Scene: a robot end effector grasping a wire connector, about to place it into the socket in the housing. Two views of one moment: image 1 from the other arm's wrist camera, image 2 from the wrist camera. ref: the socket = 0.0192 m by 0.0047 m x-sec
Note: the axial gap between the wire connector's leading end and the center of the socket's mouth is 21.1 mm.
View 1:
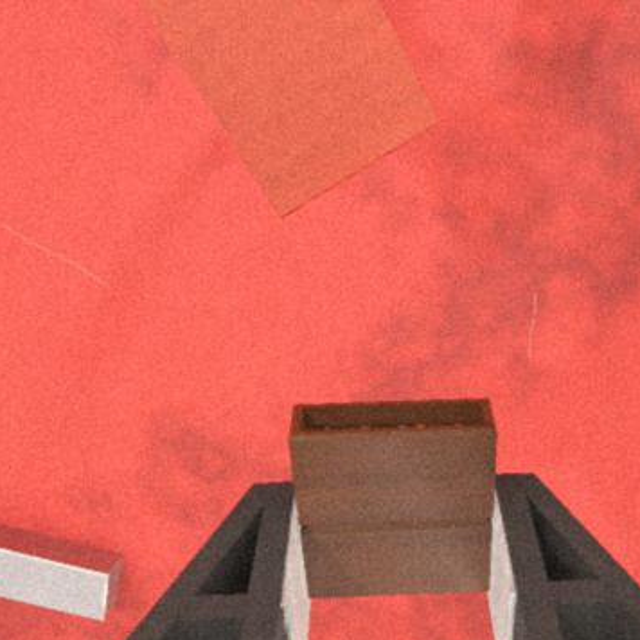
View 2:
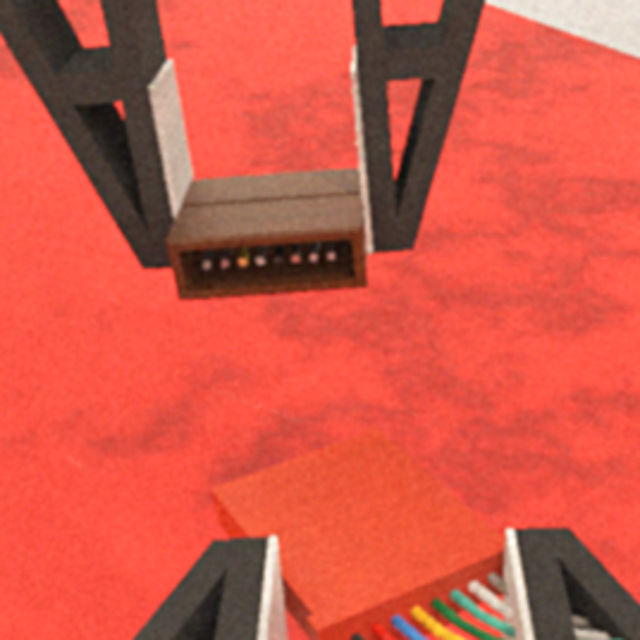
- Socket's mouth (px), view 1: (392, 415)
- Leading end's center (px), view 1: (358, 168)
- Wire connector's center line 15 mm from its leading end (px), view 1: (275, 22)
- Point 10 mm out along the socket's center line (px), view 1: (389, 328)
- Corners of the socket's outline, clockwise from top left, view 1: (302, 407), (480, 401), (485, 424), (299, 430)
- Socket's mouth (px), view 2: (268, 265)
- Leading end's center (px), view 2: (298, 474)
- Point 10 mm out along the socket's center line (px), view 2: (261, 300)
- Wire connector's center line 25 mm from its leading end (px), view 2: (419, 600)
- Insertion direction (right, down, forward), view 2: [-0.04, -0.60, 0.80]
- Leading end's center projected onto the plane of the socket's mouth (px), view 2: (307, 383)
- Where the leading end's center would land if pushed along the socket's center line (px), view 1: (368, 352)
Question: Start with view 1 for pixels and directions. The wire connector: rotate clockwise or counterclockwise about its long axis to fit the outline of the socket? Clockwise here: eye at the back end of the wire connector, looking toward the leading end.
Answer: Clockwise
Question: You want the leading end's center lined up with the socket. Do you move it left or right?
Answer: Right
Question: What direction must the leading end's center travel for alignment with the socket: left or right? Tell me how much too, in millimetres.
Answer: Right, 2.3 mm
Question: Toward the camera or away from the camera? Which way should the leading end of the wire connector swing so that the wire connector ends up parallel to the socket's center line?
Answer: Away
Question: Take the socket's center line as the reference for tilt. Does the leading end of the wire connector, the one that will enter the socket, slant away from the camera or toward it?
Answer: toward
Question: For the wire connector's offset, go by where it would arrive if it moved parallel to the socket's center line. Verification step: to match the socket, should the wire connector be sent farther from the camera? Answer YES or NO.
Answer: NO
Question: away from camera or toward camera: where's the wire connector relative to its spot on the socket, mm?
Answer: away from camera, 14.8 mm
